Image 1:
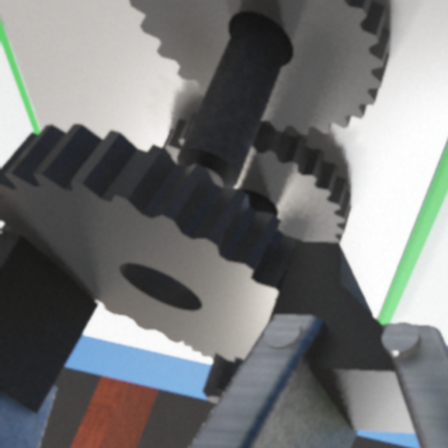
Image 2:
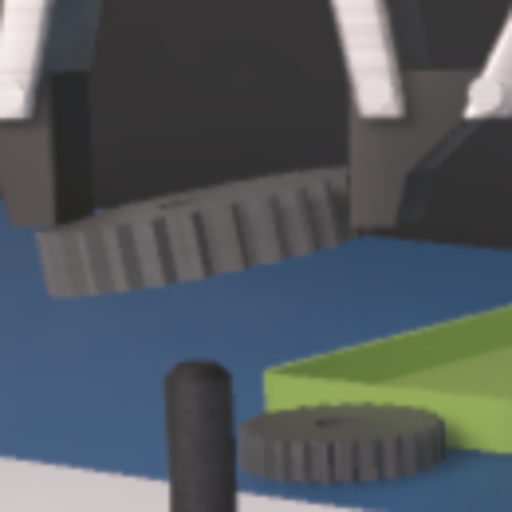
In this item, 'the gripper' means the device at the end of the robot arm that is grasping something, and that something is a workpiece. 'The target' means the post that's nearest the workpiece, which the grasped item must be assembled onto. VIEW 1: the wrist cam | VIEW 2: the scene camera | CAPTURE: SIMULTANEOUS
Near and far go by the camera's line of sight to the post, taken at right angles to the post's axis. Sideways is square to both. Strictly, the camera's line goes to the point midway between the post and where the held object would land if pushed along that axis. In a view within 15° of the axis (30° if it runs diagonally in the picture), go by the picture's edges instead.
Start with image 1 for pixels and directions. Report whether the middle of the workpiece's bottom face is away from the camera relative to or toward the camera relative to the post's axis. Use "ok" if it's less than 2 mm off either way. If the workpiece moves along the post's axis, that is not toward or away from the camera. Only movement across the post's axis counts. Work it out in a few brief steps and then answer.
Image 1: leading end at [190, 243], post at [204, 178]
Image 2: leading end at [214, 260], post at [197, 363]
Let g be the gap along the axis, d the offset away from image 1's camera, and s the offset to the right in image 1
s ≈ 1.5 mm
In image 1 it looks 10.3 mm out along the axis: 0.81 g + 0.58 d = 10.3
In image 2 it looks 3.0 mm across the axis (right is positive): -0.84 d + 0.55 s = 3.0
Solving: g = 14.6 mm, d = -2.6 mm
Final answer: toward

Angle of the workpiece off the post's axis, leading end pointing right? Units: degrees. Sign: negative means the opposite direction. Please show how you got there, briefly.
Leading end at [190, 243]
10 mm back along its center line: [158, 293]
If it were straight, that would be at [169, 295]
The difference has a component of 10.8 px left
At about 7.7 px/mm, that's 10.8 / 7.7 = 1.4 mm
Its back end leans asin(1.4 / 10) = 8° that way, so its leading end points right
Final answer: +8

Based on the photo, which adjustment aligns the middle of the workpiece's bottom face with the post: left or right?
left
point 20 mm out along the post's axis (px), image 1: [165, 274]
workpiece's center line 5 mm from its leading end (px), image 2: [206, 226]
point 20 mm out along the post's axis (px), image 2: [190, 223]
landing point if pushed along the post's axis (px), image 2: [218, 362]
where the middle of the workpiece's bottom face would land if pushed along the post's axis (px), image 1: [217, 174]

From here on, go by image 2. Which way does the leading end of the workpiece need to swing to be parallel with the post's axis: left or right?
left

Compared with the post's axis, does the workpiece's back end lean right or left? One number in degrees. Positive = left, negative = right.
+9
